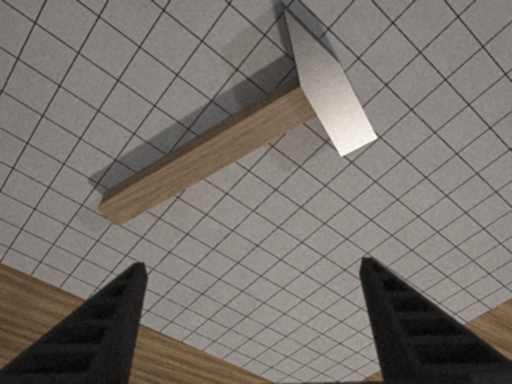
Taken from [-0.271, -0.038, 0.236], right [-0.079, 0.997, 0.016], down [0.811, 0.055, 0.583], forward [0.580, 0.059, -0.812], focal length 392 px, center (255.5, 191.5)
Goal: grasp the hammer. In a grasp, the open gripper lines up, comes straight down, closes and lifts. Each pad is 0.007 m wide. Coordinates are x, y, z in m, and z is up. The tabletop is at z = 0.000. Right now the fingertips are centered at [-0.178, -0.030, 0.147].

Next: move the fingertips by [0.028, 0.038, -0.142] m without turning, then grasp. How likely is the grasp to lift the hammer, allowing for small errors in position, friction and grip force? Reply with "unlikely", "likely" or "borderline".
unlikely

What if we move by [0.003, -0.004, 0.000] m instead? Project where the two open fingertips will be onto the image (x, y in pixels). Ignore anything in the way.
[135, 275] and [347, 270]

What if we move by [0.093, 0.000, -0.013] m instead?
[168, 382] and [309, 378]

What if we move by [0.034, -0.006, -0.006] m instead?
[141, 318] and [321, 314]

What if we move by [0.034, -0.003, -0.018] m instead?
[156, 294] and [324, 291]

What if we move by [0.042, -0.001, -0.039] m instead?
[168, 270] and [317, 267]

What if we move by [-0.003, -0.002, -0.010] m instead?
[146, 240] and [349, 236]

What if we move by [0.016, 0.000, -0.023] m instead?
[162, 254] and [337, 250]

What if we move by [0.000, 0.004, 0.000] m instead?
[157, 270] and [371, 265]
